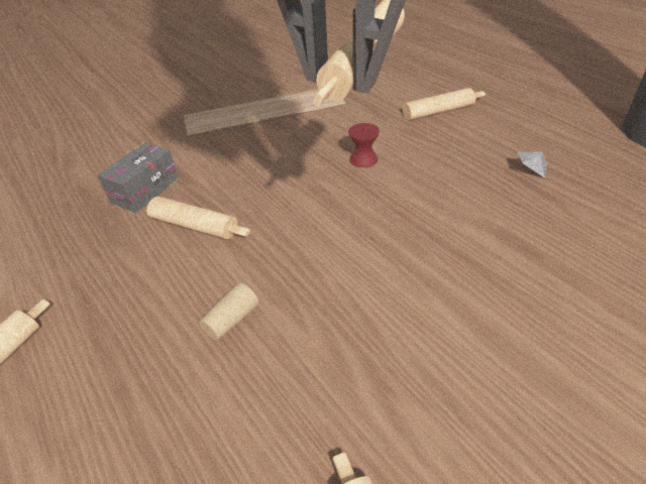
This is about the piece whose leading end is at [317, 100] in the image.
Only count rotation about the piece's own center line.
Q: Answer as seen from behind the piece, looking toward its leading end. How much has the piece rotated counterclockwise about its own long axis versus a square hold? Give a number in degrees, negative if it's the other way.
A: +21

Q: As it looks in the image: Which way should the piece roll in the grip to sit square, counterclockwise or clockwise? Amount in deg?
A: counterclockwise, 21 degrees

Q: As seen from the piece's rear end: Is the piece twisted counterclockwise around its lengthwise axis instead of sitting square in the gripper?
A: yes

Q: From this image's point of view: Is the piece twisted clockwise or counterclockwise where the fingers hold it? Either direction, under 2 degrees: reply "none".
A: clockwise
